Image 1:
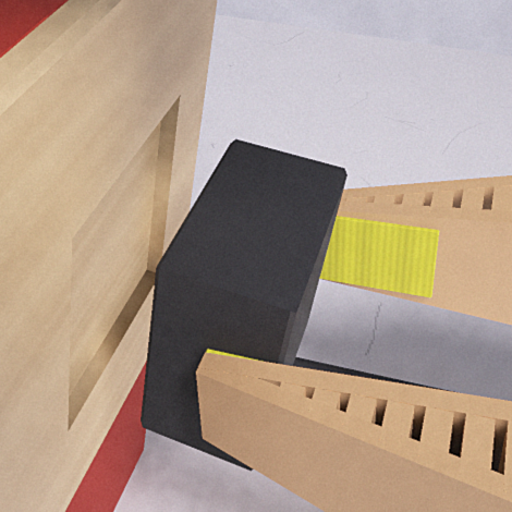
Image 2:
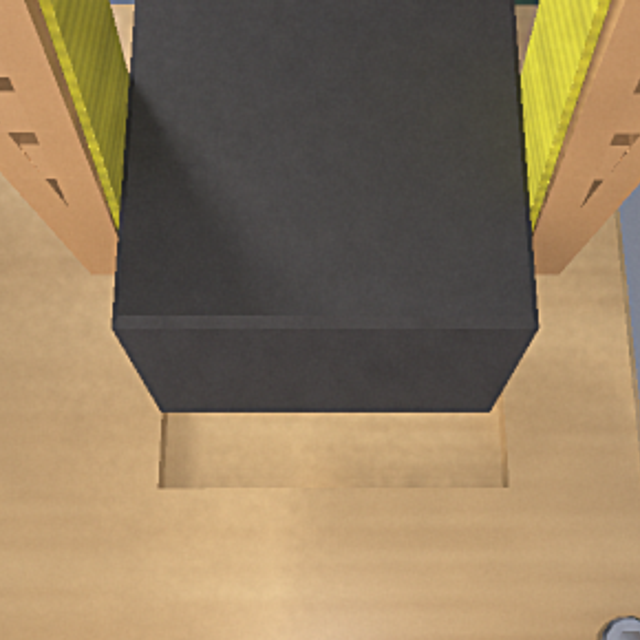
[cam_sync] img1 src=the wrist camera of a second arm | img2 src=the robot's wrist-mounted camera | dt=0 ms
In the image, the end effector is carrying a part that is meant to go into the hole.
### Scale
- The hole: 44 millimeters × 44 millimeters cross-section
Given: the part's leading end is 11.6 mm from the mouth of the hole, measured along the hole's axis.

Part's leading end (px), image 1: (185, 279)
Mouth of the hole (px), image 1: (125, 260)
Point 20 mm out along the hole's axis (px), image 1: (234, 296)
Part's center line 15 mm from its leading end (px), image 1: (272, 308)
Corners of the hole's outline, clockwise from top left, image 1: (180, 94), (160, 274), (68, 431), (71, 239)
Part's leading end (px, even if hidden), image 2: (325, 269)
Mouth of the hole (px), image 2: (333, 327)
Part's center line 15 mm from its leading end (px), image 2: (325, 179)
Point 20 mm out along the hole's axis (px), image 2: (335, 232)
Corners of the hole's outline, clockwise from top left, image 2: (174, 182), (490, 183), (509, 487), (158, 488)
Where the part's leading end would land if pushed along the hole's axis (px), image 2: (325, 319)
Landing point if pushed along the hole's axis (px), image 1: (123, 258)
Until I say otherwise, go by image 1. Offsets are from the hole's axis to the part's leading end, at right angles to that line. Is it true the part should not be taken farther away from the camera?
No
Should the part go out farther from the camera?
Yes
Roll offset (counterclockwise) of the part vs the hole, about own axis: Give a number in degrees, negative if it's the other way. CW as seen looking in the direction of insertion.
0.0
